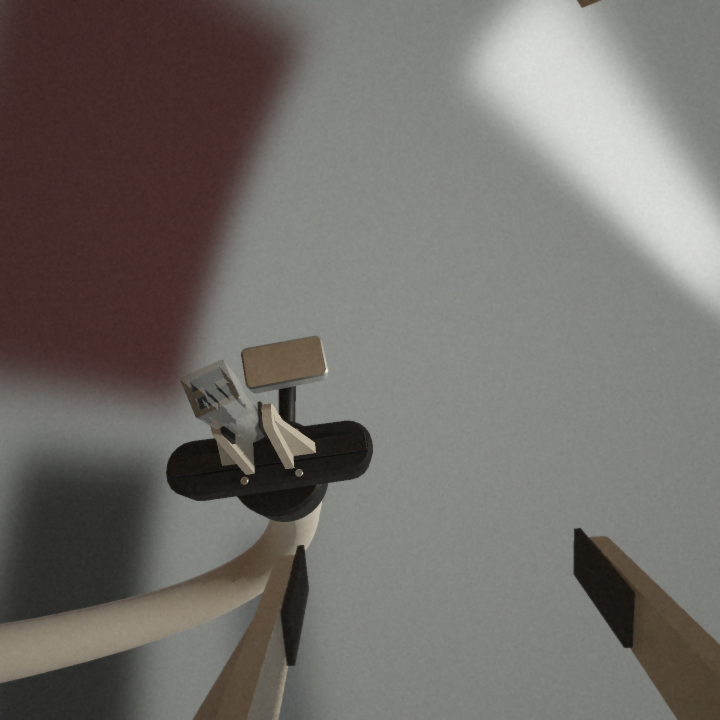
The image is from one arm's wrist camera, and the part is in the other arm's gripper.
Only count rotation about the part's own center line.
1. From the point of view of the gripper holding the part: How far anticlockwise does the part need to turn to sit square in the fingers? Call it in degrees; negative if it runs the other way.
19
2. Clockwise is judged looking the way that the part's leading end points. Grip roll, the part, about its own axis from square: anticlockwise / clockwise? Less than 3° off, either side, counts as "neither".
clockwise
